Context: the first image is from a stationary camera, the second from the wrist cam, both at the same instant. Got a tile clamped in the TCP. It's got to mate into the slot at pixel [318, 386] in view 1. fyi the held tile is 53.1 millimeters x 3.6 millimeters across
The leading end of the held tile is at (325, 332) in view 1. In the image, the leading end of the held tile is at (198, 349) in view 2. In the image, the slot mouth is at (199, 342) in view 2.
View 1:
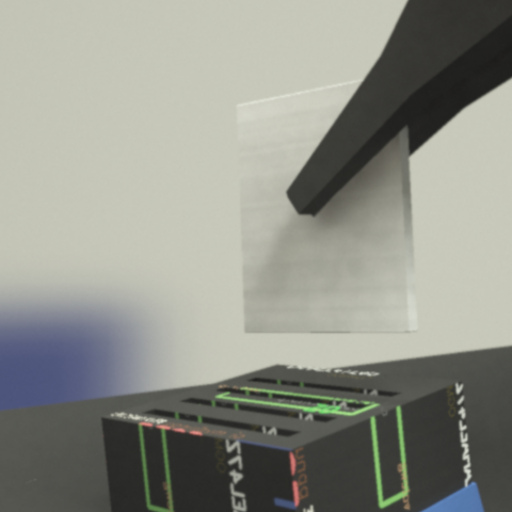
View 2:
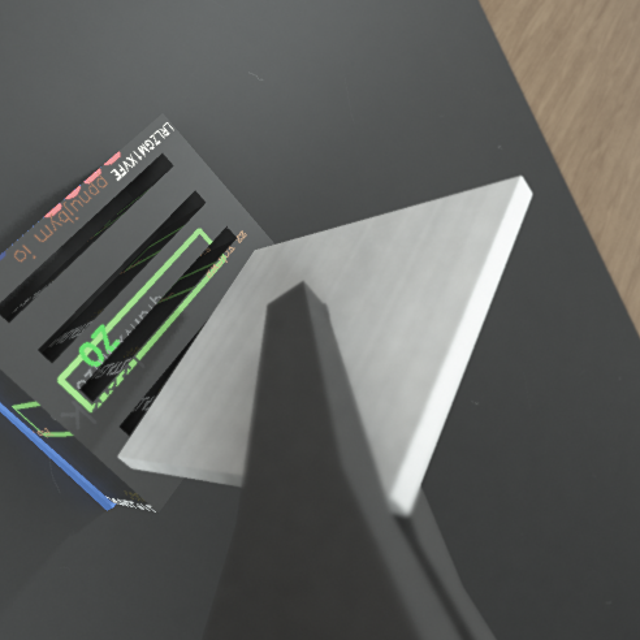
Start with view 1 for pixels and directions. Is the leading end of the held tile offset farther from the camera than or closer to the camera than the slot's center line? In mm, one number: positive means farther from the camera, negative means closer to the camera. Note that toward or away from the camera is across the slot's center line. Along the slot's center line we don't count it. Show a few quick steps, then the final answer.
View 1: leading end at (325, 332), slot at (318, 386)
View 2: leading end at (198, 349), slot at (199, 342)
Let g be the gap along the axis, d the offset away from view 1's camera, and s the offset to the right in view 1
s ≈ 3.2 mm
In view 1 it looks 13.1 mm out along the axis: 0.98 g + 0.22 d = 13.1
In view 2 it looks -0.6 mm out along the axis: 0.49 g + 0.85 d - 0.18 s = -0.6
Solving: g = 15.4 mm, d = -8.9 mm
Answer: -8.9
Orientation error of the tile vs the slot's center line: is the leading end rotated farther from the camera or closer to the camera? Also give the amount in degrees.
6° closer
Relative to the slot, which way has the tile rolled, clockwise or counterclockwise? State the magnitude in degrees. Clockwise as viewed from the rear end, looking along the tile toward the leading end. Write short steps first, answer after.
Across its leading end, its midline runs from (249, 332) to (413, 331)
Matched to the slot, that would run from (255, 331) to (407, 332)
So it's rolled about 5° counterclockwise
Answer: 5° counterclockwise
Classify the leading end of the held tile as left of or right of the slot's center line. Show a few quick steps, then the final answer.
Leading end at (325, 332), slot at (318, 386)
Gap along the axis ≈ 15.4 mm
Pushed straight in, it lands at (331, 392)
Its miss has a component of 12.5 px right
Scale that way ≈ 3.91 px/mm
Offset = 12.5 / 3.91 = 3.2 mm
Answer: right
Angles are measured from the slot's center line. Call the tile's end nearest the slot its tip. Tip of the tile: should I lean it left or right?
Right.
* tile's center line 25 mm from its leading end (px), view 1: (321, 233)
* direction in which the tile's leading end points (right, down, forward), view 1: [0.05, 1.00, -0.08]
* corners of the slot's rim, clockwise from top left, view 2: (256, 260), (267, 272), (132, 439), (118, 426)
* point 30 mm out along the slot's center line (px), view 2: (274, 322)
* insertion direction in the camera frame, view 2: [-0.54, 0.17, 0.82]
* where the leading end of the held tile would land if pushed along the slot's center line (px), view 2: (165, 357)
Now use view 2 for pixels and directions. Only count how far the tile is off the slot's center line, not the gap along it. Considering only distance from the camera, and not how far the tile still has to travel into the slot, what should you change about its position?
Move it farther from the camera
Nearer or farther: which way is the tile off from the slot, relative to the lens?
Nearer
